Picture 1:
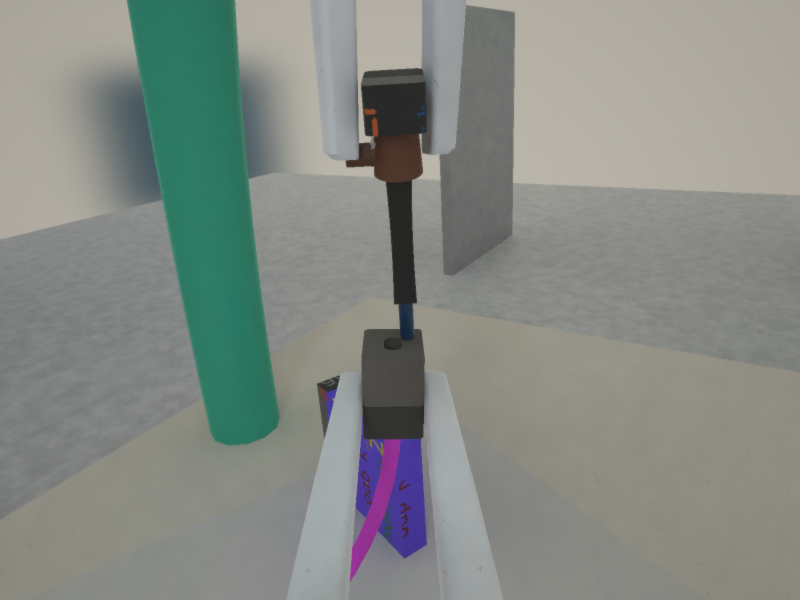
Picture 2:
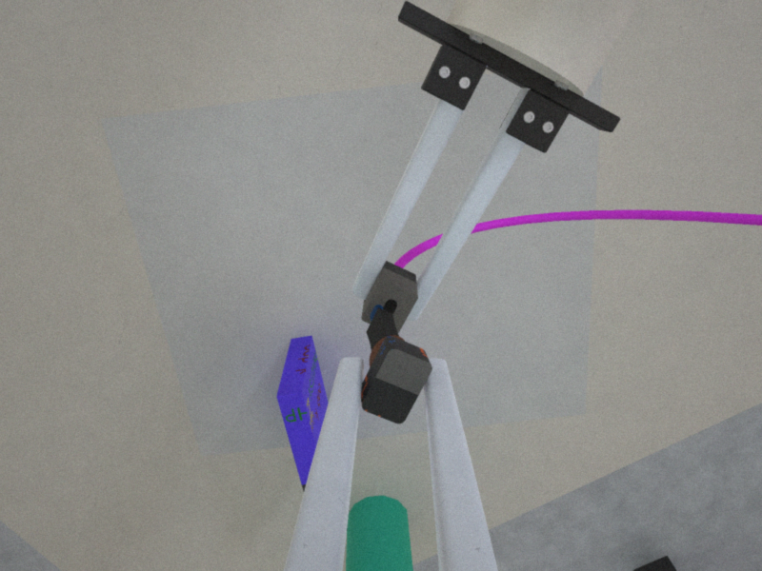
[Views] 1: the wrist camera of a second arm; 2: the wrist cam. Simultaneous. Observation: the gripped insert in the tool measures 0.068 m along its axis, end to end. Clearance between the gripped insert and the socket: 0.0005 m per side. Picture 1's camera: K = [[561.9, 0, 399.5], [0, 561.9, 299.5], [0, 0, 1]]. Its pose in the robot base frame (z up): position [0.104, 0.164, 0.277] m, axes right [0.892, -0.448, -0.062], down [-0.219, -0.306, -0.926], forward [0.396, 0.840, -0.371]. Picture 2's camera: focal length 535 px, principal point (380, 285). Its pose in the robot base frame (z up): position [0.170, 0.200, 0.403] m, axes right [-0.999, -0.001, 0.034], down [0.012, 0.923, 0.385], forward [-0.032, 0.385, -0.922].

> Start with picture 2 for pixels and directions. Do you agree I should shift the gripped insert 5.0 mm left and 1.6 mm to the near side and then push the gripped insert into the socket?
No. That move goes the wrong way. Swing the gripped insert's rear end 6° left and 7° to the far side, pivoting on its tip. Move the gripped insert 5.0 mm right and 1.6 mm to the near side. Then push it straight in.
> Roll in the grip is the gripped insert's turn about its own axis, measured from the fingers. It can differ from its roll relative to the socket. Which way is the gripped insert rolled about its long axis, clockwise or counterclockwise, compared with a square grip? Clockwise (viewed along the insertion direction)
clockwise
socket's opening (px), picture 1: (393, 343)
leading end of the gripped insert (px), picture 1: (407, 333)
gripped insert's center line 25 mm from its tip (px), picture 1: (402, 252)
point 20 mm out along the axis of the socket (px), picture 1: (392, 274)
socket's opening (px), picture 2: (389, 308)
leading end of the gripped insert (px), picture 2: (376, 312)
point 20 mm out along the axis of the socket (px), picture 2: (388, 330)
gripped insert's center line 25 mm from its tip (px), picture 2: (382, 334)
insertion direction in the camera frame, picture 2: [0.03, -0.37, 0.93]
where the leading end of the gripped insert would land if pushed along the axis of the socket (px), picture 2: (376, 311)
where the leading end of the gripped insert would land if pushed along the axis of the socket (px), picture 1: (407, 338)
